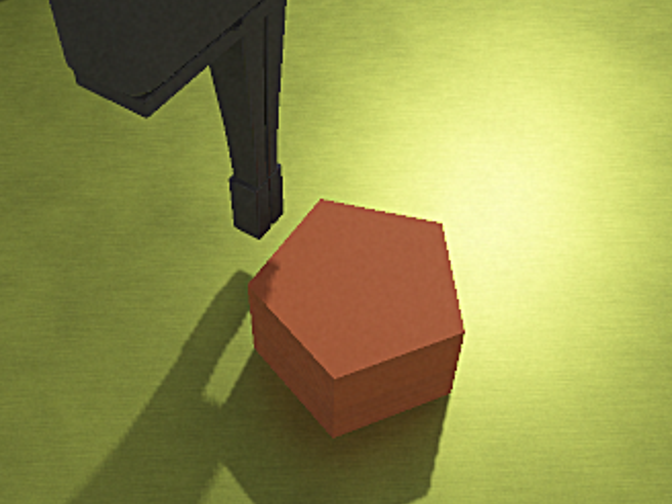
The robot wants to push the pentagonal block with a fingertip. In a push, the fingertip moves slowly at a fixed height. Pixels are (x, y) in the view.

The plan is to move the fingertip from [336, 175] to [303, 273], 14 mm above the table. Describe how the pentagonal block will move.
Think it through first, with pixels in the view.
In the view, it goes mostly down.
The center of mass is at [359, 311]. Projected to the push's height, it's at [359, 320].
The push's line passes left of the center of mass.
Pushing down, left of the center of mass, turns it counterclockwise.
Answer: It slides, and turns counterclockwise by about 25° (seen from above).
